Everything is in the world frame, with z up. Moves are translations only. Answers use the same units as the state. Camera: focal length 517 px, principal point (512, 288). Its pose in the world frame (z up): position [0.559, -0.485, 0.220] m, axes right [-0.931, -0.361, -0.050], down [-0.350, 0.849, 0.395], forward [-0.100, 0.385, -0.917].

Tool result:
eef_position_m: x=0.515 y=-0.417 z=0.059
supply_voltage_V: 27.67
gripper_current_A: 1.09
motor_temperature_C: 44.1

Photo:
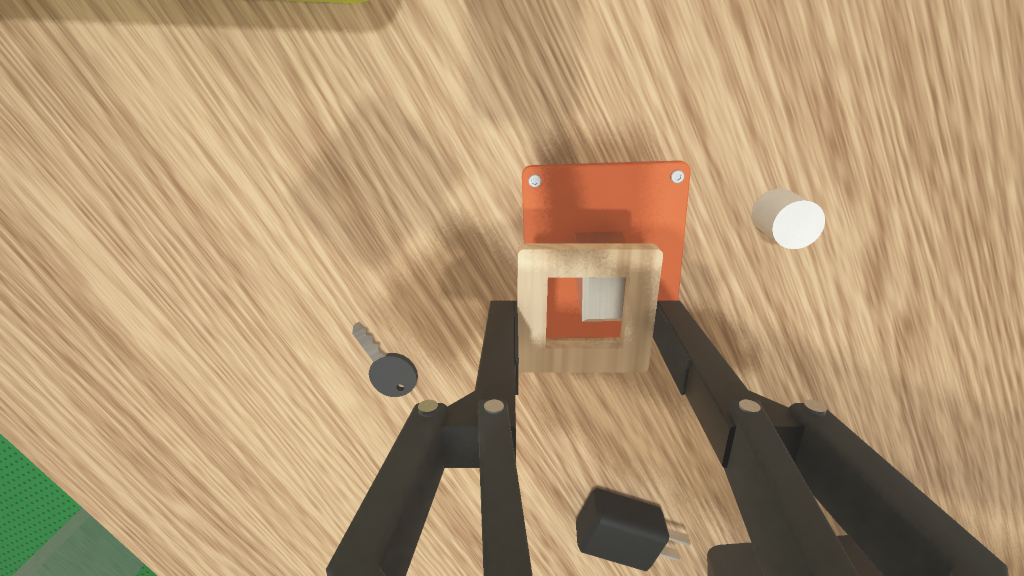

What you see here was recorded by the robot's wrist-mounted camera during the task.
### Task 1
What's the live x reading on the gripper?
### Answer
0.515 m
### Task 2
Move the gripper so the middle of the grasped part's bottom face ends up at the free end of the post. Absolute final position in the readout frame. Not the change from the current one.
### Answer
x=0.507 y=-0.422 z=0.055
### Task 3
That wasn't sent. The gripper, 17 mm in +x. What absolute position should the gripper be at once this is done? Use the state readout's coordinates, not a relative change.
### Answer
x=0.532 y=-0.417 z=0.059
